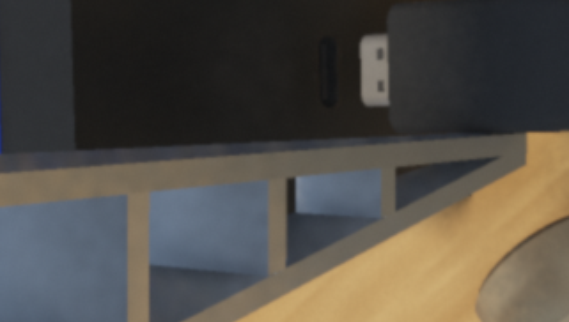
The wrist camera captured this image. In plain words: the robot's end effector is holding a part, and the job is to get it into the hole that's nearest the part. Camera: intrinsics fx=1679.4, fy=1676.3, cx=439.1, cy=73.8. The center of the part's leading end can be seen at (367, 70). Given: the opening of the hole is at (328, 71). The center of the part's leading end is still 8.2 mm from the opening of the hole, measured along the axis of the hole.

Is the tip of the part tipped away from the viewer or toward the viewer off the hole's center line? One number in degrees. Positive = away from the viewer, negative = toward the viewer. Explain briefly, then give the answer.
If it were straight, the part would be seen about 41° from end-on
It's seen about 45° from end-on
Its rear end leans 45 - 41 = 4° away from the viewer, so its tip points toward the viewer
Final answer: -4
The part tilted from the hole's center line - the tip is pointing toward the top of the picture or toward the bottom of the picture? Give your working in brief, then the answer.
Tip at (367, 70)
20 mm back along its center line: (498, 64)
If it were straight, that would be at (489, 71)
The difference has a component of 6.1 px toward the top of the picture
At about 9.29 px/mm, that's 6.1 / 9.29 = 0.7 mm
Its rear end leans asin(0.7 / 20) = 2° that way, so its tip points toward the bottom of the picture
Final answer: Down
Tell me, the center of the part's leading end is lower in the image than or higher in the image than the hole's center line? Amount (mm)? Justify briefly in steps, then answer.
Tip at (367, 70), hole at (328, 71)
Gap along the axis ≈ 8.2 mm
Pushed straight in, it lands at (322, 70)
Its miss has a component of 1.0 px toward the top of the picture
Scale that way ≈ 8.35 px/mm
Offset = 1.0 / 8.35 = 0.1 mm
Final answer: Higher, 0.1 mm
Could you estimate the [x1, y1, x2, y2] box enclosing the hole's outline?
[318, 36, 338, 107]
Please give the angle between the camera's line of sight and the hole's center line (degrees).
39 degrees
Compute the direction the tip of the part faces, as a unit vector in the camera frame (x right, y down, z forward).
[-0.74, 0.03, 0.68]
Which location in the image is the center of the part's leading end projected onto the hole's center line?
(373, 71)
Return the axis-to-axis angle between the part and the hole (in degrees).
5 degrees
